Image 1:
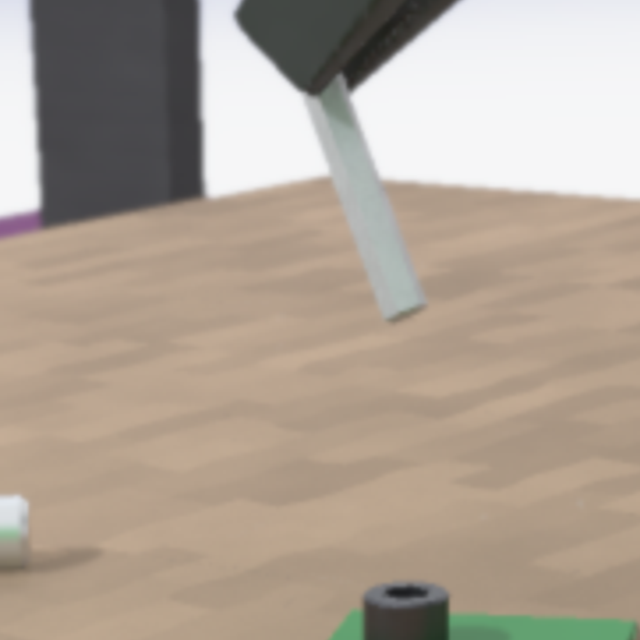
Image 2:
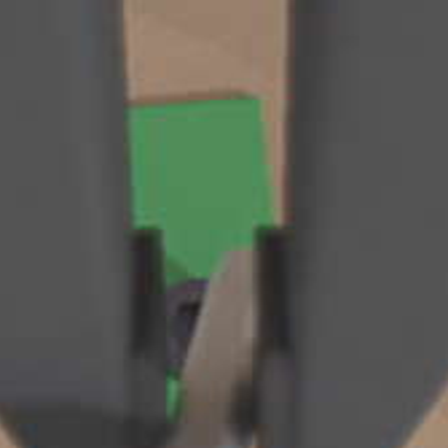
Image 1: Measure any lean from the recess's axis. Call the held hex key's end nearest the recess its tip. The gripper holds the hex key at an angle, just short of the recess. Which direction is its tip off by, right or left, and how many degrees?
Right, 20 degrees
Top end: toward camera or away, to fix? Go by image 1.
toward
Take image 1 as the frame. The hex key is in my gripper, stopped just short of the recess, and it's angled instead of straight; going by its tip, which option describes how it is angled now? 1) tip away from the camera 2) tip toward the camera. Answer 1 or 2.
2
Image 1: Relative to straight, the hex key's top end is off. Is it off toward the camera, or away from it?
away
